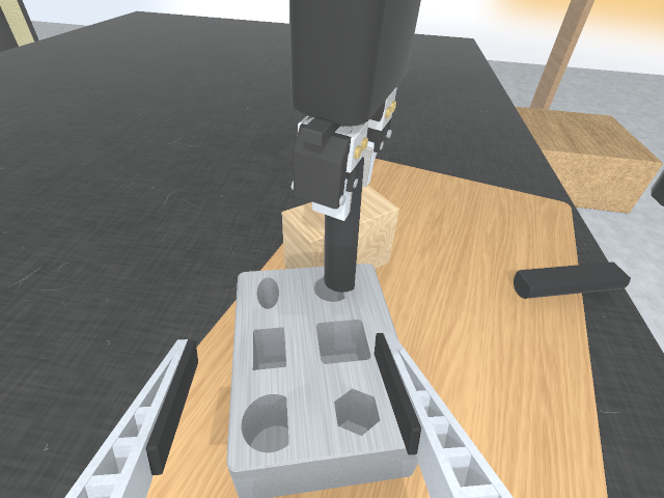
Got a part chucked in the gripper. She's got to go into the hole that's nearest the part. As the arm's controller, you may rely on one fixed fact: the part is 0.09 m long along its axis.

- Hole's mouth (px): (332, 287)
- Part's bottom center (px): (341, 281)
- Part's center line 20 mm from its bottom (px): (342, 257)
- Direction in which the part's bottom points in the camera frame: [-0.02, 0.81, 0.58]
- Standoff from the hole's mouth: 5.1 mm
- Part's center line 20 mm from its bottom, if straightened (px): (343, 259)
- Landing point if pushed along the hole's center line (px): (341, 286)

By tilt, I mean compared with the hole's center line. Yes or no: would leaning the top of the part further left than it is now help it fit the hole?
no

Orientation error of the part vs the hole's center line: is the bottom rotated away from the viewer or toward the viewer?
Toward
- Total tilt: 5°
